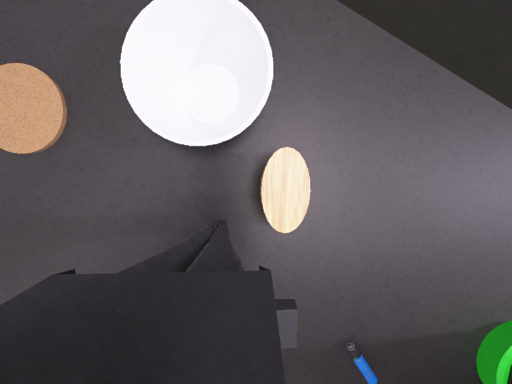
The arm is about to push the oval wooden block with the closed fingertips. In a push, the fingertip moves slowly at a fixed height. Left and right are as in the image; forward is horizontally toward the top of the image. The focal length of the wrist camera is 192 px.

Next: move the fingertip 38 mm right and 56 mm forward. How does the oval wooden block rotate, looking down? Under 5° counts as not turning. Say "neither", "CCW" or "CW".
CW

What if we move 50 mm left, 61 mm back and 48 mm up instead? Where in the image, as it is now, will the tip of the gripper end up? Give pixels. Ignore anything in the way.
[128, 347]

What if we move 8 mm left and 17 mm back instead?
[212, 248]
